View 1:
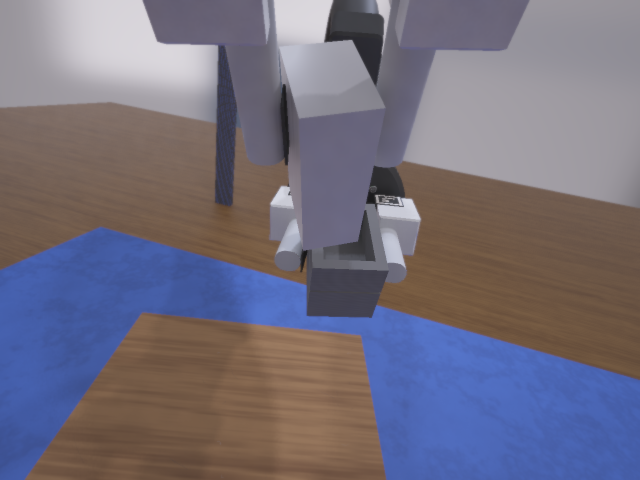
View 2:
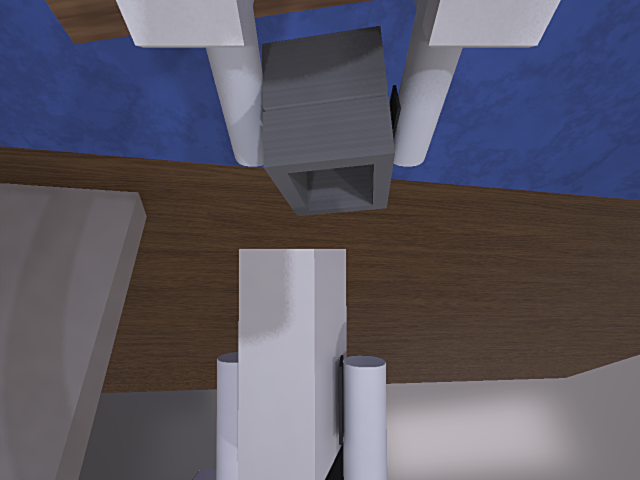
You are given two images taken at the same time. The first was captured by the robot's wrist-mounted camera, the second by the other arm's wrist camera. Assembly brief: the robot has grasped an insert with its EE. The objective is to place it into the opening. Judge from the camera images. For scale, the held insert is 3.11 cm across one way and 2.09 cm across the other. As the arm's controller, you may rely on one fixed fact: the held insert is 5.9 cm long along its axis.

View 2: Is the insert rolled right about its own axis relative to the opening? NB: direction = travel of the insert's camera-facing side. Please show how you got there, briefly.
Across its tip, its midline runs from (266, 249) to (332, 248)
Matched to the opening, that would run from (263, 249) to (333, 248)
So it's rolled about 11° left
So: No
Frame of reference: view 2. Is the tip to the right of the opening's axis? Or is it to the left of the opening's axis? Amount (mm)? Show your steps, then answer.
Tip at (298, 249), opening at (335, 191)
Gap along the axis ≈ 15.0 mm
Pushed straight in, it lands at (296, 200)
Its miss has a component of 39.8 px left
Scale that way ≈ 3.37 px/mm
Offset = 39.8 / 3.37 = 11.8 mm
So: Left, 11.8 mm
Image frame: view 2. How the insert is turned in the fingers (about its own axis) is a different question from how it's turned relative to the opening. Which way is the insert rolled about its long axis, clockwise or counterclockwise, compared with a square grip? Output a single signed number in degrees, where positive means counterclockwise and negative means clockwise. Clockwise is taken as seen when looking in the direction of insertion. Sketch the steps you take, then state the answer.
Across its tip, its midline runs from (266, 249) to (332, 248)
Square in the fingers, that would run from (263, 249) to (333, 248)
So it's rolled about 12° counterclockwise
So: 12
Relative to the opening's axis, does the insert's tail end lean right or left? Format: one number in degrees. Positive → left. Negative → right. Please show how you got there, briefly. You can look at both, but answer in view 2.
Tip at (298, 249)
50 mm back along its center line: (298, 422)
If it were straight, that would be at (305, 437)
The difference has a component of 8.5 px left
At about 3.65 px/mm, that's 8.5 / 3.65 = 2.3 mm
Its tail end leans asin(2.3 / 50) = 3° that way, so its tip points right
So: 3
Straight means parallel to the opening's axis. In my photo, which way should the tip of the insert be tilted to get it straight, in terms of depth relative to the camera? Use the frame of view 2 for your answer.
Away from the camera
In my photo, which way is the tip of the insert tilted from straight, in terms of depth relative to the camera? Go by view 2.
Toward the camera
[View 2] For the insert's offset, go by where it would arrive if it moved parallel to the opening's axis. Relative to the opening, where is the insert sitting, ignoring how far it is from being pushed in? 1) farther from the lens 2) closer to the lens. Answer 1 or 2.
1
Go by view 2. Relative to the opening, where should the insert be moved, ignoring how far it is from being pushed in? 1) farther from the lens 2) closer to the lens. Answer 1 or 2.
2
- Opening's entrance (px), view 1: (346, 232)
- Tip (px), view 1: (321, 213)
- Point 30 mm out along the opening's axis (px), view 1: (358, 176)
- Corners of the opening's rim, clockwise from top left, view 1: (321, 207), (366, 210), (375, 261), (323, 259)
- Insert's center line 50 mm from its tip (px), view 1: (326, 104)
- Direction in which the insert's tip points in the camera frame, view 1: [-0.02, 0.56, 0.83]
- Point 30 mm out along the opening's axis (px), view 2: (342, 296)
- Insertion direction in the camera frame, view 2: [-0.05, -0.97, 0.25]
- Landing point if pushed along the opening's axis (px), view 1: (318, 239)
